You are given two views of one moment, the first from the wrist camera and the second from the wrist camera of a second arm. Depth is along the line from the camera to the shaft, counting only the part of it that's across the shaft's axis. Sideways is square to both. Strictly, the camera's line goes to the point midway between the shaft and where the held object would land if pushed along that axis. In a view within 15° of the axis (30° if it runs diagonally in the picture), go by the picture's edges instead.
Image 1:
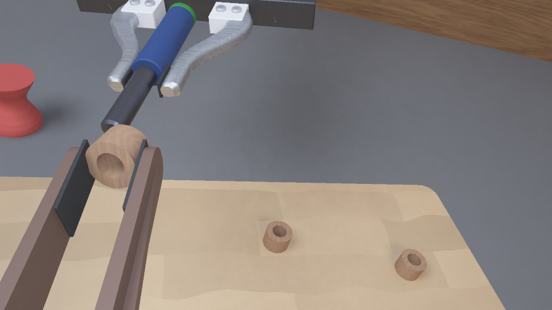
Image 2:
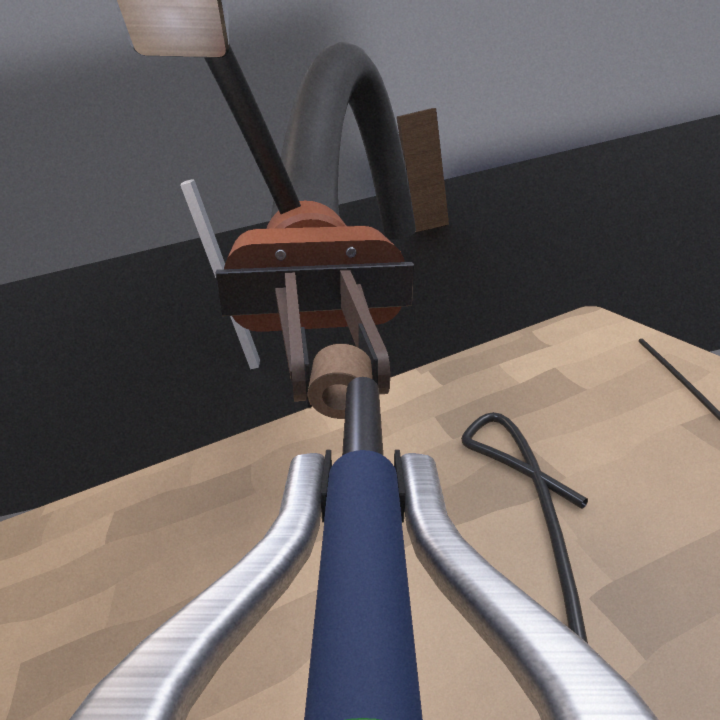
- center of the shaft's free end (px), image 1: (111, 131)
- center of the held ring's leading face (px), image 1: (128, 147)
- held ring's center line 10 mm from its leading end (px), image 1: (115, 161)
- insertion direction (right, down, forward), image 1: [0.16, -0.71, 0.69]
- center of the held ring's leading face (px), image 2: (339, 397)
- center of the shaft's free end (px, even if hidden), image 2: (362, 389)
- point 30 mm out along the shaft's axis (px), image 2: (362, 347)
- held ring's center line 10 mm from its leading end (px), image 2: (341, 374)
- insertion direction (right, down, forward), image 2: [0.00, 0.42, -0.91]
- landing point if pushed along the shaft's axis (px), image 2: (339, 402)
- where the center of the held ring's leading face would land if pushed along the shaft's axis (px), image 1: (131, 141)

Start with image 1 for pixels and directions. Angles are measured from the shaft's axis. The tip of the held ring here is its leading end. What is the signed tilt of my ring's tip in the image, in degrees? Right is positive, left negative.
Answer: 9°

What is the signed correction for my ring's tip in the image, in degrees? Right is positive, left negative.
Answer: -9°

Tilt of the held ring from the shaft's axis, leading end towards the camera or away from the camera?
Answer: away

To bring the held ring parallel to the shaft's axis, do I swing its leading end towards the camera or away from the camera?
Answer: towards

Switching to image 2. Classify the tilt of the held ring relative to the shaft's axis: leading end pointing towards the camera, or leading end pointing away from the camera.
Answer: away

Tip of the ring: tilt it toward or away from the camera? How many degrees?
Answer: Toward, 14°
